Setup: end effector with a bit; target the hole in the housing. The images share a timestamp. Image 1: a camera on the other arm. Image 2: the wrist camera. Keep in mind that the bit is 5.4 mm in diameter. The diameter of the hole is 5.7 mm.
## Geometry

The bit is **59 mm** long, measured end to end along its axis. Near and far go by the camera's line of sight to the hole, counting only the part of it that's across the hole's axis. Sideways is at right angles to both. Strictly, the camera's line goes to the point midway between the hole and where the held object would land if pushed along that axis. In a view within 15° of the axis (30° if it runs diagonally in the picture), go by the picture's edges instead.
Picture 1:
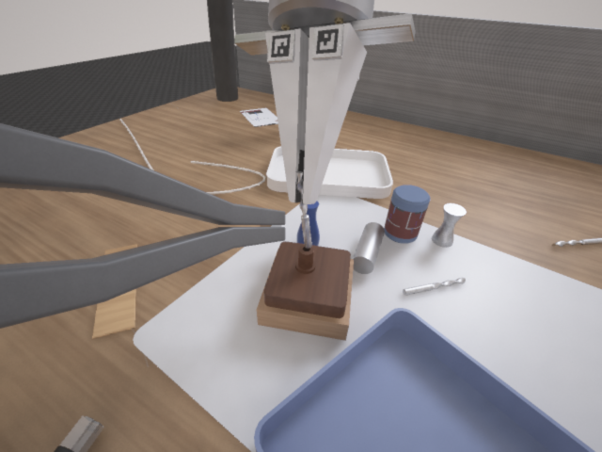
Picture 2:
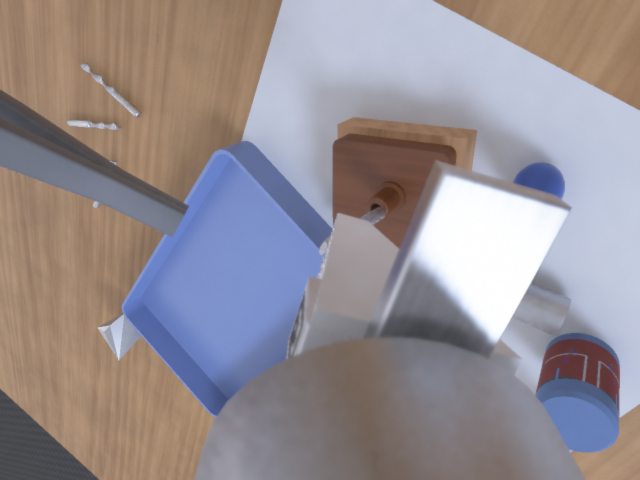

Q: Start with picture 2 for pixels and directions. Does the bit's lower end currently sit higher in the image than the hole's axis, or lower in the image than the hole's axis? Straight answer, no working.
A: Lower

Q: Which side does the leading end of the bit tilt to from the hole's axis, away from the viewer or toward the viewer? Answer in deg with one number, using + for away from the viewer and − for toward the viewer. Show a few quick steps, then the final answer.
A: Leading end at [380, 212]
50 mm back along its center line: [333, 241]
If it were straight, that would be at [326, 260]
The difference has a component of 16.1 px toward the viewer
At about 2.11 px/mm, that's 16.1 / 2.11 = 7.6 mm
Its back end leans asin(7.6 / 50) = 9° that way, so its leading end points away from the viewer
Answer: 9

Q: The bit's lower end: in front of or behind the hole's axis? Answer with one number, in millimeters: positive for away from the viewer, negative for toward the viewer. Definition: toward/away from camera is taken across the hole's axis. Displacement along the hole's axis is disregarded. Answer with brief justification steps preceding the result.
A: Picture 2: leading end at [380, 212], hole at [376, 209]
Picture 1: leading end at [308, 246], hole at [306, 248]
Let g be the gap along the axis, d the offset away from picture 2's camera, and s the offset downward in picture 2
s ≈ 2.4 mm
In picture 2 it looks -0.5 mm out along the axis: 0.53 g + 0.85 d - 0.01 s = -0.5
In picture 1 it looks 1.9 mm out along the axis: 0.74 g - 0.51 d + 0.44 s = 1.9
Solving: g = 0.5 mm, d = -0.9 mm
Answer: -0.9

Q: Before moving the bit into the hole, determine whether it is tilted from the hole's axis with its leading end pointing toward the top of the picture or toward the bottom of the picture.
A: Down

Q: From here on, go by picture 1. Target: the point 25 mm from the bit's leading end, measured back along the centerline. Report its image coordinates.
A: [304, 217]

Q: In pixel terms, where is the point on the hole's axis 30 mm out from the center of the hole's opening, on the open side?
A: [308, 215]

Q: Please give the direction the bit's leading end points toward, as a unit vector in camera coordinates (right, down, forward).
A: [0.11, 0.83, 0.55]

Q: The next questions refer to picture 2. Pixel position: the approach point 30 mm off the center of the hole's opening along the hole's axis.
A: [346, 234]

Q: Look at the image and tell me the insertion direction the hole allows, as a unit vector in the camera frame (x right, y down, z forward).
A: [0.50, -0.40, 0.77]

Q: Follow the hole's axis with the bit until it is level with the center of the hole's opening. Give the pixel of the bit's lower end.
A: [380, 212]

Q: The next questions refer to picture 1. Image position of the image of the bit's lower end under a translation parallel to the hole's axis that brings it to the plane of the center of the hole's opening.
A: [308, 246]

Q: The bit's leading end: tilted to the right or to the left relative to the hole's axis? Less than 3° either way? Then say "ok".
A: Right
